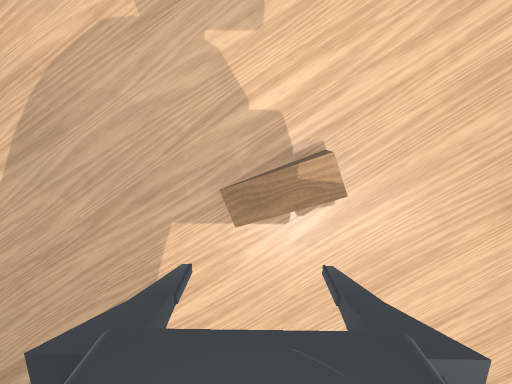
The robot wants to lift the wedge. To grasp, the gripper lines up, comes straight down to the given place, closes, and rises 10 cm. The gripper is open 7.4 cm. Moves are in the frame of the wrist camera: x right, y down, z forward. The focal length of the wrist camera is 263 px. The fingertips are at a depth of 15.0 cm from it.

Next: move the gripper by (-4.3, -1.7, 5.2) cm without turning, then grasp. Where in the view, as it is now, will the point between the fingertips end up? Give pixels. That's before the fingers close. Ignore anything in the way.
(200, 227)

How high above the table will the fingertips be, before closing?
0.9 cm

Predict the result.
The fingers miss it, and close on air.
